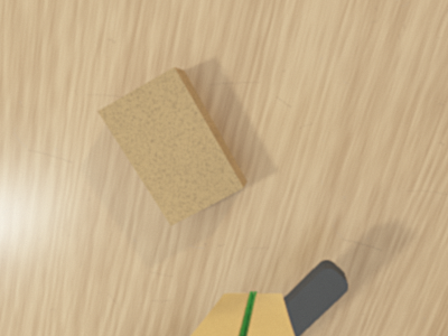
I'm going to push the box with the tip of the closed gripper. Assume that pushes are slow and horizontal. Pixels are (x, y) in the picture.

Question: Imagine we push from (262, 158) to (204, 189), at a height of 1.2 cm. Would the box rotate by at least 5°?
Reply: Yes
